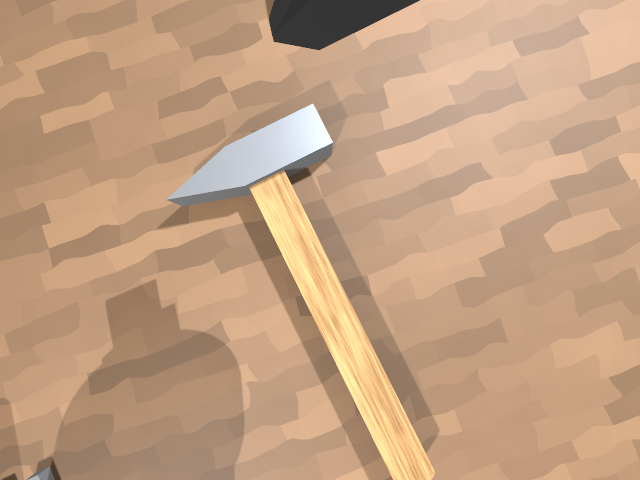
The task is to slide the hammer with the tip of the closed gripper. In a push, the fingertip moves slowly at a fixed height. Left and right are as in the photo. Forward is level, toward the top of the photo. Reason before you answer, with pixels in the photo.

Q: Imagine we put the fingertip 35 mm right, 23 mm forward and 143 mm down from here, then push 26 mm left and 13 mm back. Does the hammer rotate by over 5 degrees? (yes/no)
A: Center of mass: (272, 178)
Path: (359, 131) to (322, 149)
The line of the push goes through the center of mass.
That leaves almost no lever to turn it.
Answer: no
